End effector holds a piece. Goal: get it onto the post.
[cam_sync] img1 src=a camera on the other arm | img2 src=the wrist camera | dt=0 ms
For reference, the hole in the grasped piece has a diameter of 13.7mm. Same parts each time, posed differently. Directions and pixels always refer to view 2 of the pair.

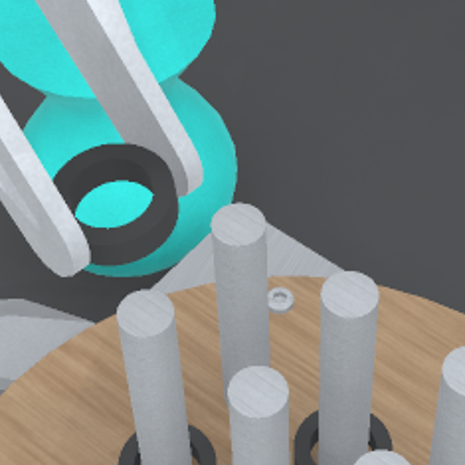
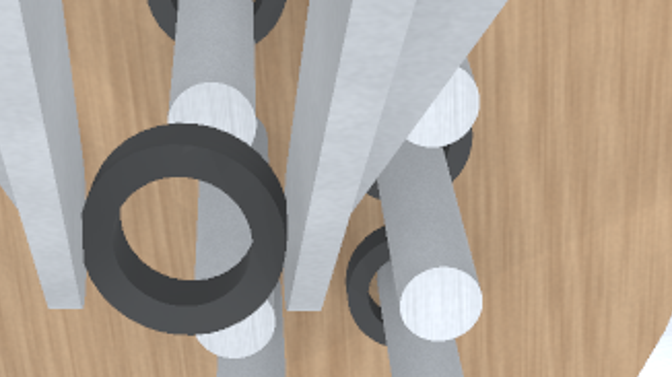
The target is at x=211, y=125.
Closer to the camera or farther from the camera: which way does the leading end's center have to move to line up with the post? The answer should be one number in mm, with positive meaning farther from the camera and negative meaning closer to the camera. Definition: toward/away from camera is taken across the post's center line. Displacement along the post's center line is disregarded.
1.0

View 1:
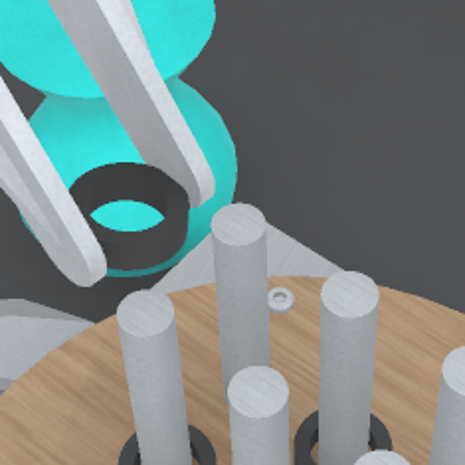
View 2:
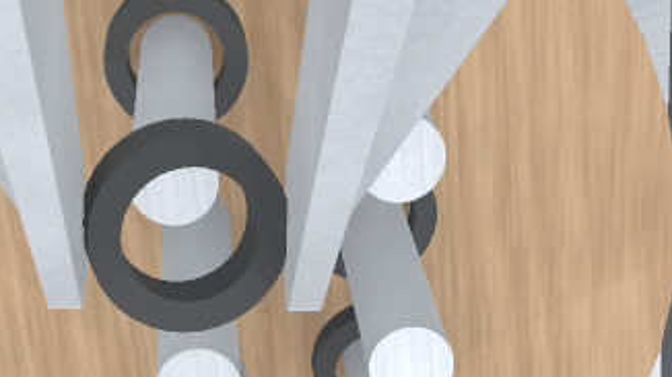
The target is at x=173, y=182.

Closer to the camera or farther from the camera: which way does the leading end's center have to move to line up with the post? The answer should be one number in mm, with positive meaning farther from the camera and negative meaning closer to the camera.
3.1

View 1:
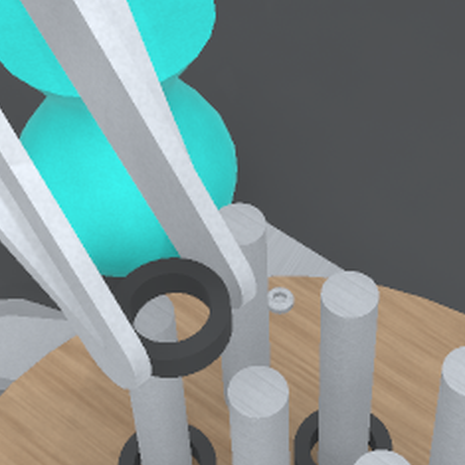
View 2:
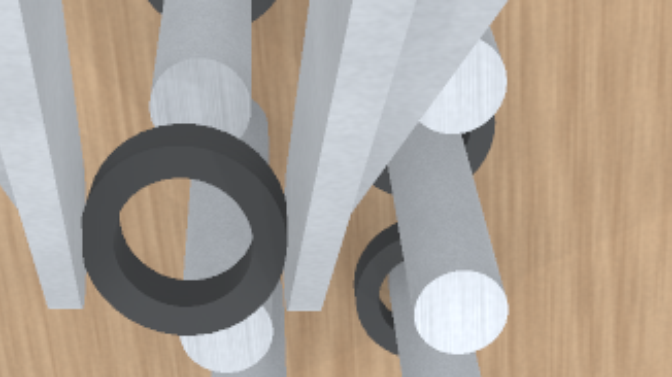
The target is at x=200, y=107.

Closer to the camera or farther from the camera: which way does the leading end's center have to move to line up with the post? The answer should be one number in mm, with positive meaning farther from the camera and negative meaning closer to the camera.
-9.3
